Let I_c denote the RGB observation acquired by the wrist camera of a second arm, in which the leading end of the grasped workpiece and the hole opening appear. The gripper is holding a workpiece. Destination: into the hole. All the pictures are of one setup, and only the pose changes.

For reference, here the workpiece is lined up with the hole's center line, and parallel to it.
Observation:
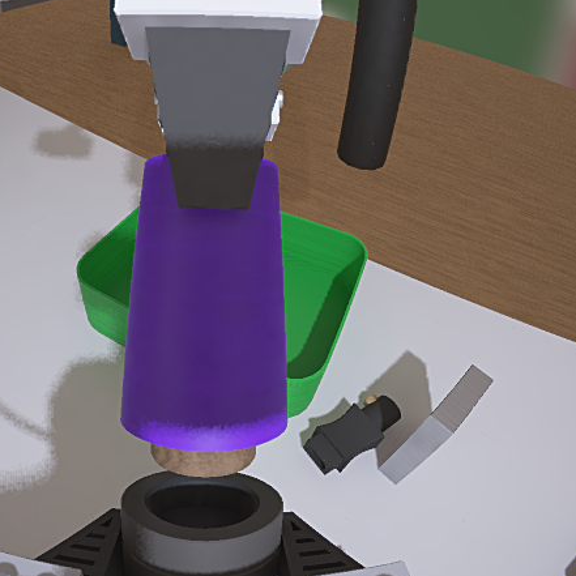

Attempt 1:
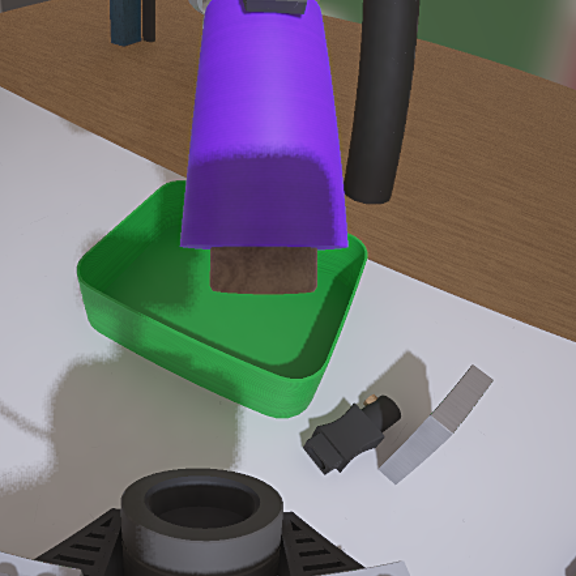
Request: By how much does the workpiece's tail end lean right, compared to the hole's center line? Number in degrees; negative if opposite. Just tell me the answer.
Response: 0
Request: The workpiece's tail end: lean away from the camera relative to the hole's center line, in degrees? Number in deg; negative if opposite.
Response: 0
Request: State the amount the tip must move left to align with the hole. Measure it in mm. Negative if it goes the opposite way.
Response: +11.2

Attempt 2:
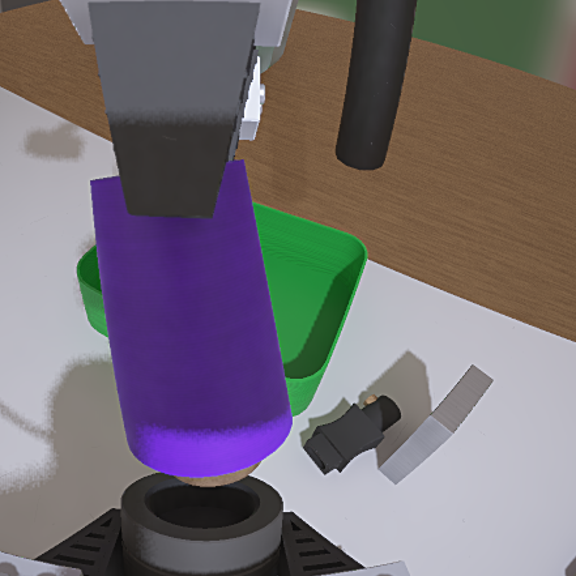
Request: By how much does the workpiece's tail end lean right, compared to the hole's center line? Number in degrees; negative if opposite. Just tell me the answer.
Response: -9
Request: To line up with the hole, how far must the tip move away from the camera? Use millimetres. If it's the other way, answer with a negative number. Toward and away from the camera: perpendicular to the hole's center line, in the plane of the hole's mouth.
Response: -2.0
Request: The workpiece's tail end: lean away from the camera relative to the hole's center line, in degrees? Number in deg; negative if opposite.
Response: -14
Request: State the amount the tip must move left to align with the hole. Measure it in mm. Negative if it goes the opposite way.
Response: +2.5

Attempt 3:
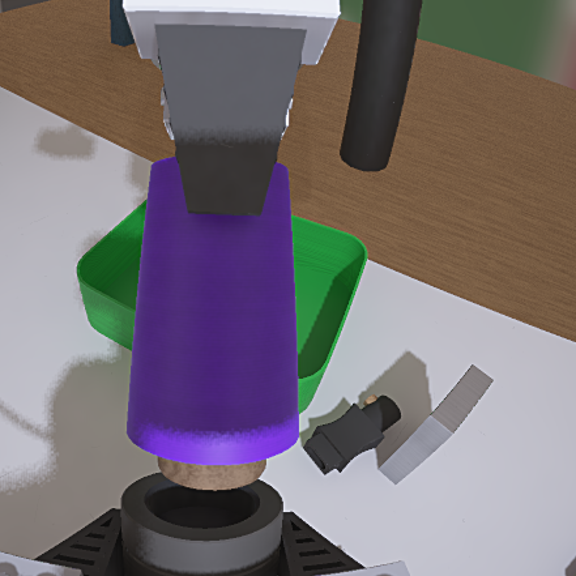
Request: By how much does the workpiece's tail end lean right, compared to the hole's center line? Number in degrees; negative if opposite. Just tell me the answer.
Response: 0
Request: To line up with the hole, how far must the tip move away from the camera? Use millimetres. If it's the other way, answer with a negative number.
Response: +3.2
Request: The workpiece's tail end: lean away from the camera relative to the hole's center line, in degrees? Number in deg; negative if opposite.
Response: 0
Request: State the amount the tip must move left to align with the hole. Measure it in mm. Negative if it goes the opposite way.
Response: +1.8

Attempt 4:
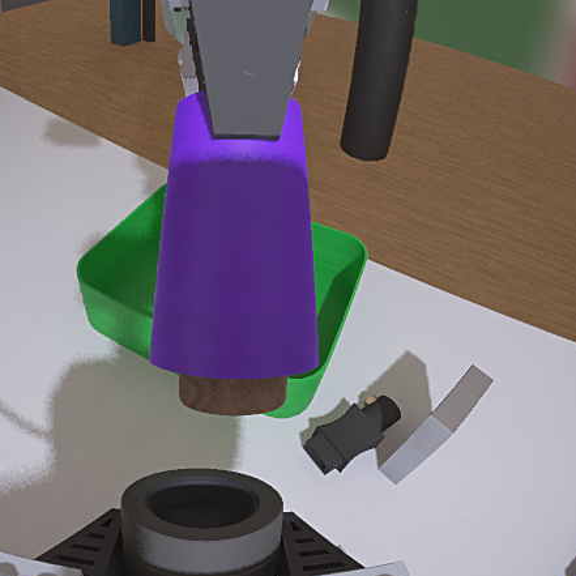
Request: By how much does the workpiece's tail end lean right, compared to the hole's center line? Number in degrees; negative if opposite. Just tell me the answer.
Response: 0
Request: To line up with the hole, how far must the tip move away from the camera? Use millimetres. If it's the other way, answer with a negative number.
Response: +0.3
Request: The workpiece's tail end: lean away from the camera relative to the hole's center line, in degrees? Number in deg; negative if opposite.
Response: +2
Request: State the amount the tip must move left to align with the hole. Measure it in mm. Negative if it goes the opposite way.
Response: +5.7

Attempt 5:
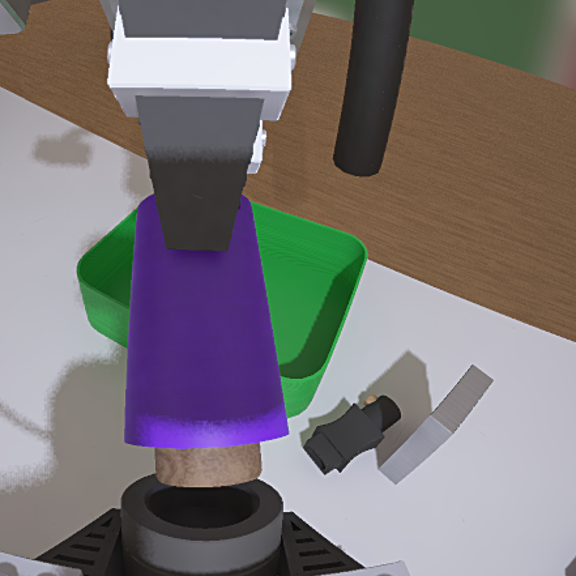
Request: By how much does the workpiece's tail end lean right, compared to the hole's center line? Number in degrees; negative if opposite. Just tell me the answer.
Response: -5
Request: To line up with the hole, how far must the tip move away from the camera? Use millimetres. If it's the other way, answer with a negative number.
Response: +2.3
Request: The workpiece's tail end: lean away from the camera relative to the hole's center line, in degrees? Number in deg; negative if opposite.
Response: +18
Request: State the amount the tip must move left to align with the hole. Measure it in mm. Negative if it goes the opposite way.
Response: +1.4

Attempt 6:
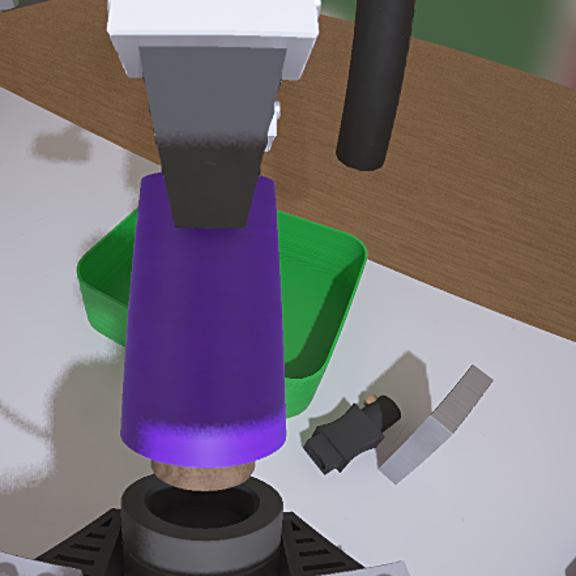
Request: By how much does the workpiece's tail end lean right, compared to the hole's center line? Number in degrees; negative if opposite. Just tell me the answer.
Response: -1
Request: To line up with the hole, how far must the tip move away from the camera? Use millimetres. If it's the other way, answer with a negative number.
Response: -0.2
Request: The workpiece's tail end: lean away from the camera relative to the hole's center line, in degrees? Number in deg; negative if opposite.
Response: 0
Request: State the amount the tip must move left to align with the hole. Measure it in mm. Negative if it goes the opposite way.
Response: 0.0

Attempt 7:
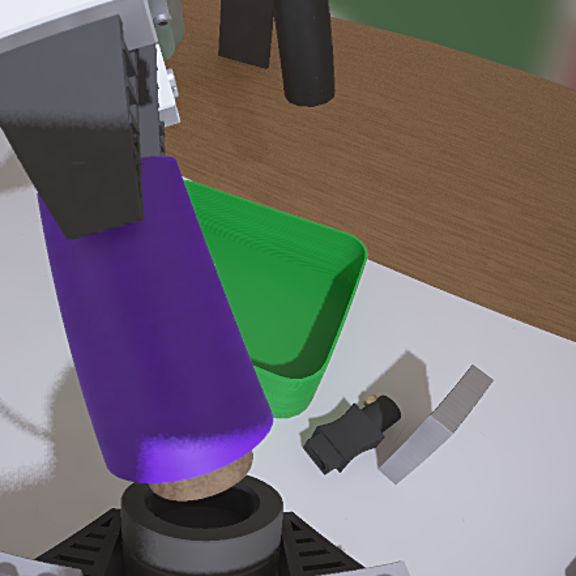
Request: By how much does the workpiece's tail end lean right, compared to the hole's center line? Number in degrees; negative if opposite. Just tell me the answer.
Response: -19
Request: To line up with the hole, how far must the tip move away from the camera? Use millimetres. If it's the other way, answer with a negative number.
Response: +4.9
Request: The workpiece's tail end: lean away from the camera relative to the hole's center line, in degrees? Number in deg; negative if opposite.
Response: -3
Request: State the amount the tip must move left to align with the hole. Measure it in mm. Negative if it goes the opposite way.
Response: -0.1
